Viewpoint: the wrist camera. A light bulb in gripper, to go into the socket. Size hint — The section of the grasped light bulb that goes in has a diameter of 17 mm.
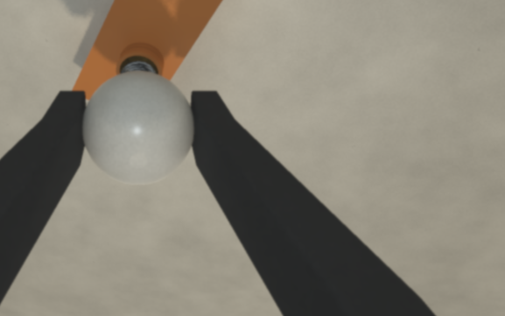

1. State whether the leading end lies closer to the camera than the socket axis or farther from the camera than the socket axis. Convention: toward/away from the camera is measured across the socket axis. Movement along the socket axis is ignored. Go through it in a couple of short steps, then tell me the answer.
Leading end at (138, 77), socket at (138, 72)
Gap along the axis ≈ 1.9 mm
Pushed straight in, it lands at (138, 75)
Its miss has a component of 2.9 px farther from the camera
Scale that way ≈ 1.84 px/mm
Offset = 2.9 / 1.84 = 1.6 mm
Final answer: Farther

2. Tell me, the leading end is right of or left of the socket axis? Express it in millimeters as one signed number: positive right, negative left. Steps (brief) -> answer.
Leading end at (138, 77), socket at (138, 72)
Gap along the axis ≈ 1.9 mm
Pushed straight in, it lands at (138, 75)
Its miss has a component of 0.9 px right
Scale that way ≈ 2.24 px/mm
Offset = 0.9 / 2.24 = 0.4 mm
Final answer: 0.4

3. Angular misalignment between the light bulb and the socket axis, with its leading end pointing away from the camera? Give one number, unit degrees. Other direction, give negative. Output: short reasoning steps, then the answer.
Leading end at (138, 77)
50 mm back along its center line: (138, 144)
If it were straight, that would be at (114, 162)
The difference has a component of 20.9 px closer to the camera
At about 2.17 px/mm, that's 20.9 / 2.17 = 9.6 mm
Its rear end leans asin(9.6 / 50) = 11° that way, so its leading end points farther from the camera
Final answer: 11

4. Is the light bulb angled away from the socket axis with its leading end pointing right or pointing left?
Left

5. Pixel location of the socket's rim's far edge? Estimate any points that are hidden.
(134, 87)

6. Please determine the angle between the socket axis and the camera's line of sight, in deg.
35

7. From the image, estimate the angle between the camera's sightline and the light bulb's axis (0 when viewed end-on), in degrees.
25

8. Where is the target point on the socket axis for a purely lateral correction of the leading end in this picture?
(138, 74)
